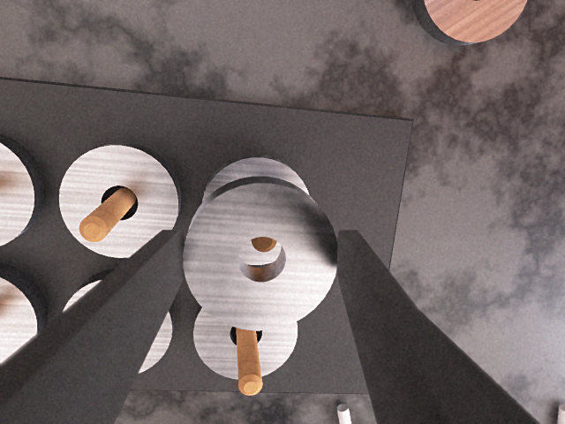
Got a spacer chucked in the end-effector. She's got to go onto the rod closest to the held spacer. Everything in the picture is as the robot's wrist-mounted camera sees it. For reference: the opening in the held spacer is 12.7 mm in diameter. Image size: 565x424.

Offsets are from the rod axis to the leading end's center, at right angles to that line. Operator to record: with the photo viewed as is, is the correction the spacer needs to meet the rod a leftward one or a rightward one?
Rightward

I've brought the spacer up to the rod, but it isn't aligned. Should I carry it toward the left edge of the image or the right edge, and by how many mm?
The right edge, 1.9 mm
